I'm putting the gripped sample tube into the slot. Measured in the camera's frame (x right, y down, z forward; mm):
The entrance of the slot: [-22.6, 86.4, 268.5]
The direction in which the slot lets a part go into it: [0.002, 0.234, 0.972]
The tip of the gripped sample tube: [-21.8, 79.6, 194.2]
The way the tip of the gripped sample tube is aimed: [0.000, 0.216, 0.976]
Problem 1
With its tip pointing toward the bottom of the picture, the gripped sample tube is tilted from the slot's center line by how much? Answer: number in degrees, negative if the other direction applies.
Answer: -1.1
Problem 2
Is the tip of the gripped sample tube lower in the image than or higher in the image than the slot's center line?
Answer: Lower
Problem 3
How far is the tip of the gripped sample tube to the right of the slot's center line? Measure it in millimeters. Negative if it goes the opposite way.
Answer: 1.0
